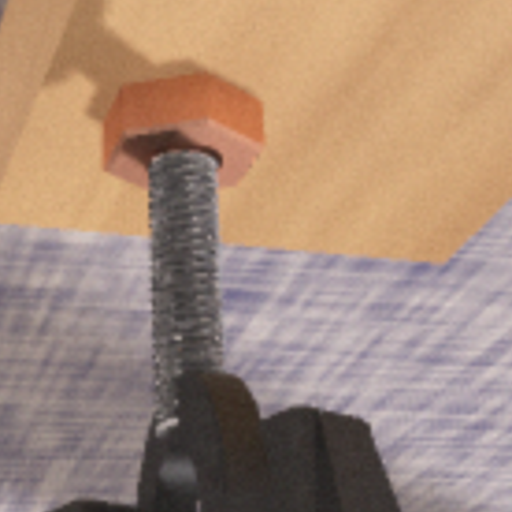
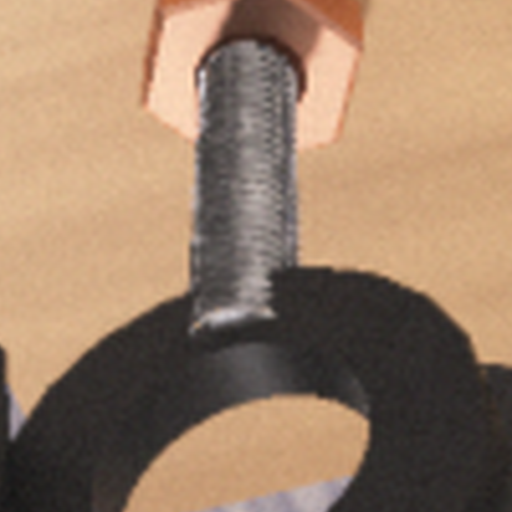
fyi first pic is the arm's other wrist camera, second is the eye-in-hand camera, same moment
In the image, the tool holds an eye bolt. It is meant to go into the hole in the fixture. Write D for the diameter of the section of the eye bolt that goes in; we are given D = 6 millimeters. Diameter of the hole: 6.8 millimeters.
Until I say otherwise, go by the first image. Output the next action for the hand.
It's lined up and straight, so guide it straight in.
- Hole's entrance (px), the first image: [183, 162]
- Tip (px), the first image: [182, 164]
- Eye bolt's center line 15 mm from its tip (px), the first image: [188, 331]
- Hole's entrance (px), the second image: [250, 79]
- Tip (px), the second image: [247, 81]
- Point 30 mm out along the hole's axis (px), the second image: [246, 451]
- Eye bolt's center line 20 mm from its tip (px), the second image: [244, 309]
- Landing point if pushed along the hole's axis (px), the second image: [247, 79]
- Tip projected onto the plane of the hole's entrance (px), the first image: [182, 163]

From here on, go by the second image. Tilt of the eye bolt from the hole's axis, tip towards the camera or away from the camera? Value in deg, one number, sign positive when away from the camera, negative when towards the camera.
0
